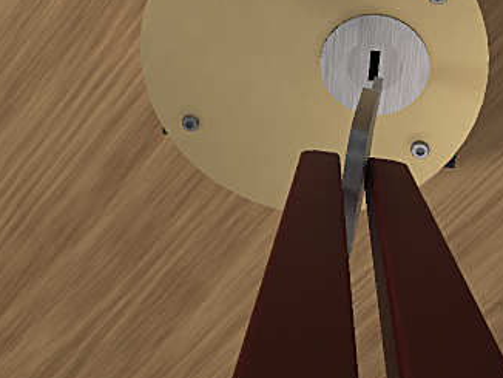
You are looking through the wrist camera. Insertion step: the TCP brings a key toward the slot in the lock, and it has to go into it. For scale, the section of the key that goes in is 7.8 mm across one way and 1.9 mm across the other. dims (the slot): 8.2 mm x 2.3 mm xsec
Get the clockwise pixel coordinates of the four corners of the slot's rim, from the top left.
(370, 50), (380, 51), (377, 81), (367, 80)
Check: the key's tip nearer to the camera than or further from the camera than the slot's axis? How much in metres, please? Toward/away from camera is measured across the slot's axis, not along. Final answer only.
0.0009 m nearer
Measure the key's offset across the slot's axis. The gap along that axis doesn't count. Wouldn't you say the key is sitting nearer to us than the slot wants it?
Yes
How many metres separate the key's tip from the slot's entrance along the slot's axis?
0.0143 m
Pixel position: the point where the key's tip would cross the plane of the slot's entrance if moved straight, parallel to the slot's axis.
(375, 62)
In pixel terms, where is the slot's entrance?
(374, 66)
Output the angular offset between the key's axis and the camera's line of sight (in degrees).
21
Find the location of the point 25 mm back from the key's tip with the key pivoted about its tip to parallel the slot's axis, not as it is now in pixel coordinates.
(382, 147)
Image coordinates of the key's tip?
(377, 88)
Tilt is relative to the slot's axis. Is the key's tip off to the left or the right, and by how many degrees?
The right, 7°
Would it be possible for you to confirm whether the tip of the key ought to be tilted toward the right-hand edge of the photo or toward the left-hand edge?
It ought to be tilted toward the left-hand edge.
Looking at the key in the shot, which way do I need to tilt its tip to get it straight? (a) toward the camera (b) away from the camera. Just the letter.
a
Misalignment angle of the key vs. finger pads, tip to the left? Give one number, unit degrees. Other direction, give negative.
-12
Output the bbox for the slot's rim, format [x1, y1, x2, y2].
[367, 50, 380, 81]
